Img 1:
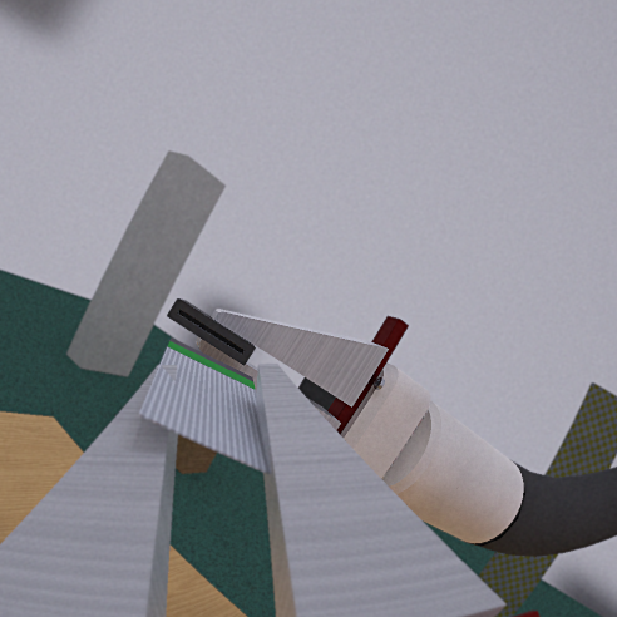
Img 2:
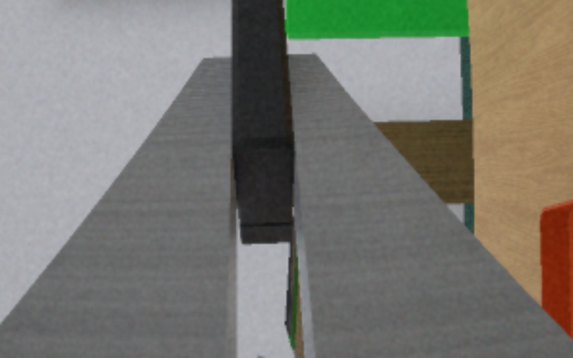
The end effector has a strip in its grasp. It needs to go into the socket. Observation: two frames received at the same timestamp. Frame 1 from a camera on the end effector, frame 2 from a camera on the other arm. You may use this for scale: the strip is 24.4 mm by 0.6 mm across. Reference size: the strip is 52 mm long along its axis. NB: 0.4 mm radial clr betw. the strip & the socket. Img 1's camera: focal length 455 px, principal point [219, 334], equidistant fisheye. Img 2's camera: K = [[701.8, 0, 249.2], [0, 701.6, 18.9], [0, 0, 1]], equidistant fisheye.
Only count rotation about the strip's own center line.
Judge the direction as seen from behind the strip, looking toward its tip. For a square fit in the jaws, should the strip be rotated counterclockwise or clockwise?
counterclockwise

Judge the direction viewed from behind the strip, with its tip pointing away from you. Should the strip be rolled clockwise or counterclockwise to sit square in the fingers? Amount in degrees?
28 deg counterclockwise

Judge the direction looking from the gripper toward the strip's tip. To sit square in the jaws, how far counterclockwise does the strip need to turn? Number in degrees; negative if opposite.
28
